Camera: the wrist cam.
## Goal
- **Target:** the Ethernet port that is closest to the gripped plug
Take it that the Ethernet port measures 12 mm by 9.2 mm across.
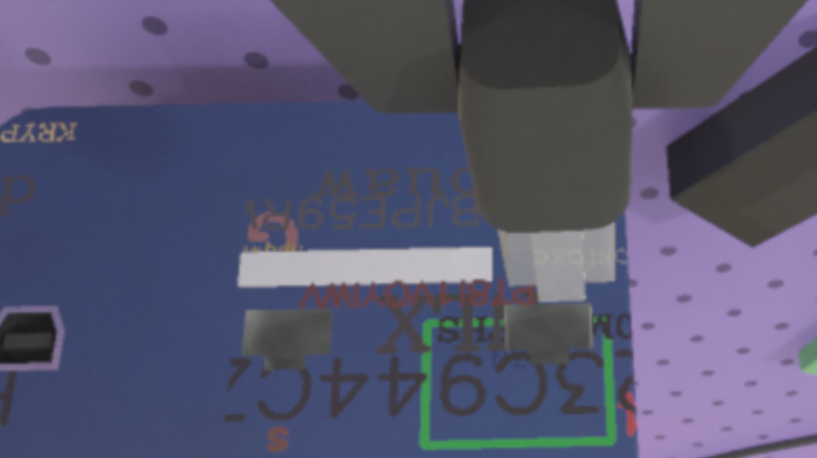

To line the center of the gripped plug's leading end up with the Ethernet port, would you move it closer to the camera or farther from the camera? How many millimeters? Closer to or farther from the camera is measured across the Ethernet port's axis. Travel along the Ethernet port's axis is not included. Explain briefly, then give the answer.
Tip at x=561, y=258, Ethernet port at x=548, y=326
Gap along the axis ≈ 26.2 mm
Pushed straight in, it lands at x=561, y=363
Its miss has a component of 37.4 px closer to the camera
Scale that way ≈ 6.53 px/mm
Offset = 37.4 / 6.53 = 5.7 mm
Answer: 5.7 mm farther
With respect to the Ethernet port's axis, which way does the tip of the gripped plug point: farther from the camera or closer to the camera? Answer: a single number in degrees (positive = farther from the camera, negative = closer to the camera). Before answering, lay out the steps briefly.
If it were straight, the gripped plug would be seen about 32° from end-on
It's seen about 33° from end-on
Its tail end leans 33 - 32 = 1° farther from the camera, so its tip points closer to the camera
Answer: -1
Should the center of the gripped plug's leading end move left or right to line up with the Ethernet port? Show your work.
Tip at x=561, y=258, Ethernet port at x=548, y=326
Gap along the axis ≈ 26.2 mm
Pushed straight in, it lands at x=561, y=363
Its miss has a component of 12.5 px right
Scale that way ≈ 7.3 px/mm
Offset = 12.5 / 7.3 = 1.7 mm
Answer: left
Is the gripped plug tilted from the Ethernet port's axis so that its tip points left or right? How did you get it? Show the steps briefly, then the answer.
Tip at x=561, y=258
30 mm back along its center line: x=542, y=57
If it were straight, that would be at x=559, y=58
The difference has a component of 17.4 px left
At about 12.24 px/mm, that's 17.4 / 12.24 = 1.4 mm
Its tail end leans asin(1.4 / 30) = 3° that way, so its tip points right
Answer: right
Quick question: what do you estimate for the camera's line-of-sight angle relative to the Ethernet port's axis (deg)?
28
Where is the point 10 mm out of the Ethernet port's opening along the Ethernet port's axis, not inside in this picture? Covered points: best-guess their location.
x=547, y=289
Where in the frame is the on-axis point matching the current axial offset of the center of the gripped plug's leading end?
x=544, y=215
